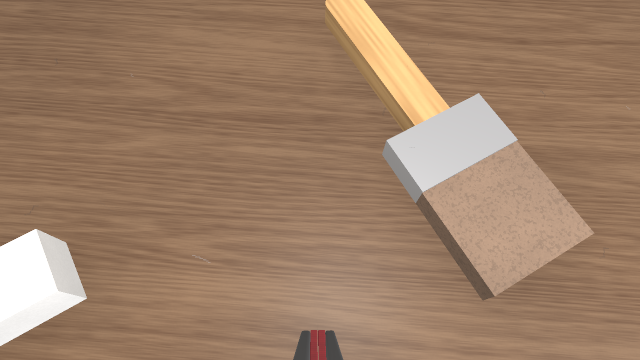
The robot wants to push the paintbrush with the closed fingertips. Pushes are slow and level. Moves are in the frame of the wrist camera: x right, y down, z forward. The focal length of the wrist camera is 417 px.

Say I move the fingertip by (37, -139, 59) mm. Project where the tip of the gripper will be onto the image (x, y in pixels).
(392, 14)

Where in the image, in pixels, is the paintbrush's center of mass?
(440, 138)

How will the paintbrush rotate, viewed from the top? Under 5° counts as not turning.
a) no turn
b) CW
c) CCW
b
